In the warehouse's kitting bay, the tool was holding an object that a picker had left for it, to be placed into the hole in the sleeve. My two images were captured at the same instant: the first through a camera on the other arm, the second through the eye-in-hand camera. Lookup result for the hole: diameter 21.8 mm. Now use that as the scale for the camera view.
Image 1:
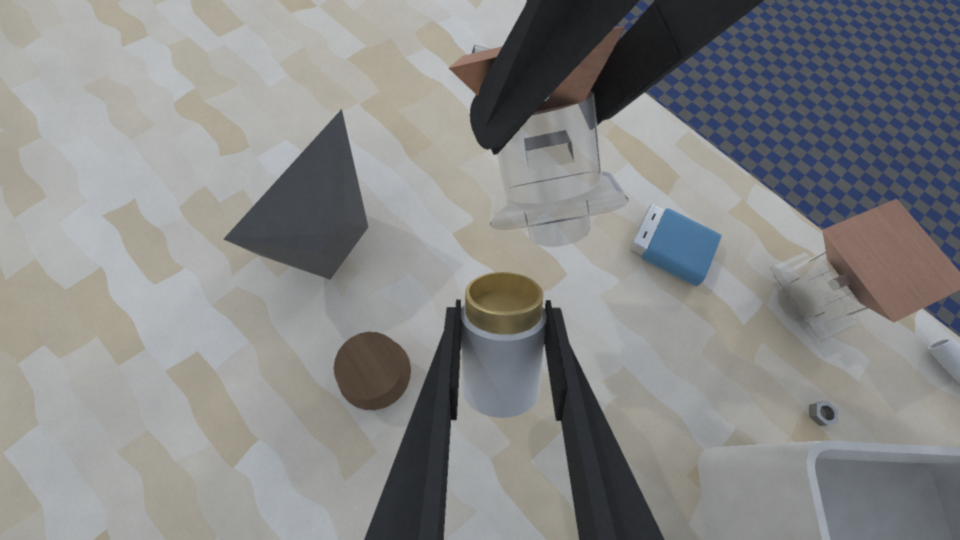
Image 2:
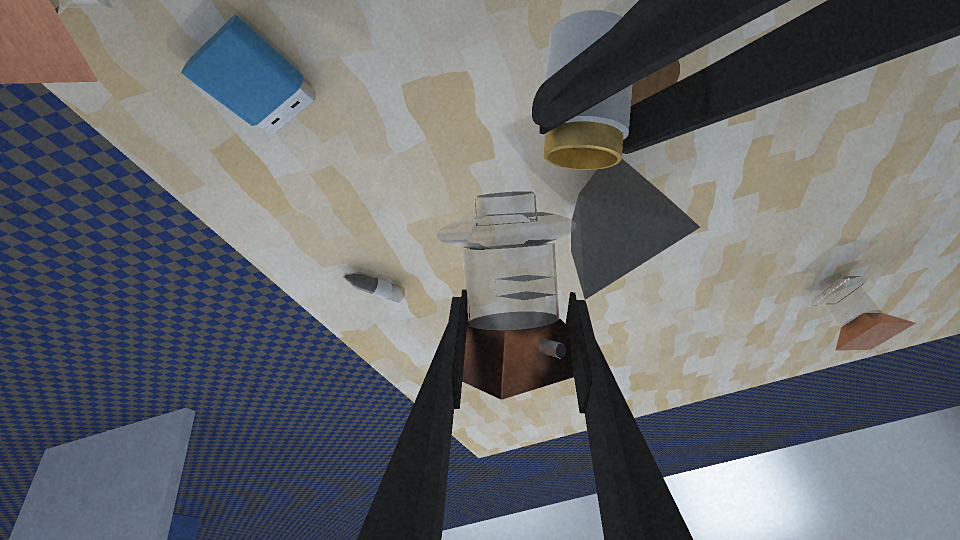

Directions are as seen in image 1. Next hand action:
Swing the object's back end 13° to the right, pivoting on its leading end. Move the object 16.2 mm to the left and 16.9 mm toward the viewer. Then slide it straight in.
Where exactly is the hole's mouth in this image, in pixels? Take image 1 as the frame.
(504,291)
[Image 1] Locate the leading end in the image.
(559,233)
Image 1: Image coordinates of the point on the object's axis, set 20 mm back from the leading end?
(550,174)
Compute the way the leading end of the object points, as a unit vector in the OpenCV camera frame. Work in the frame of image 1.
[0.21, 0.87, 0.44]
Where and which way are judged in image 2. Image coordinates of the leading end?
(504,194)
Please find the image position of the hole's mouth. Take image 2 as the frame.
(581,159)
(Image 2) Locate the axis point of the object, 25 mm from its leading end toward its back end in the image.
(509,271)
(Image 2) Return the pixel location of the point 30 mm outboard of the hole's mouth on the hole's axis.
(573,252)
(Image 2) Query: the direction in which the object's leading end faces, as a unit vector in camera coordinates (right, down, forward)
[-0.07, -1.00, -0.07]
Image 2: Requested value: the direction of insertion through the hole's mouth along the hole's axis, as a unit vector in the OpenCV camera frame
[0.10, -0.99, 0.08]
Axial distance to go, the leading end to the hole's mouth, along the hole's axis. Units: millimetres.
12.9 mm
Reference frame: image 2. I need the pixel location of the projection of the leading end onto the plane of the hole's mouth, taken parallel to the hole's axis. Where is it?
(508,155)
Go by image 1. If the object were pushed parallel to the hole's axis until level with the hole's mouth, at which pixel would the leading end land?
(556,267)
